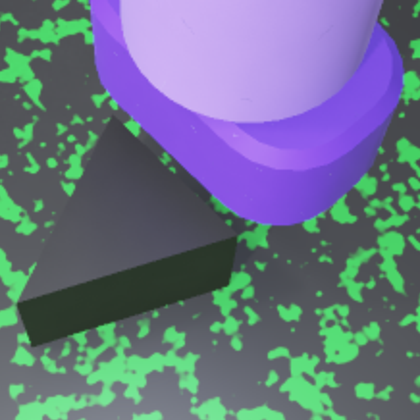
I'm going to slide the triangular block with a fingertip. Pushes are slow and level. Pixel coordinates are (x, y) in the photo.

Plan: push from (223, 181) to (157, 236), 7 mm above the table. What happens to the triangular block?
It slides along with almost no turn.
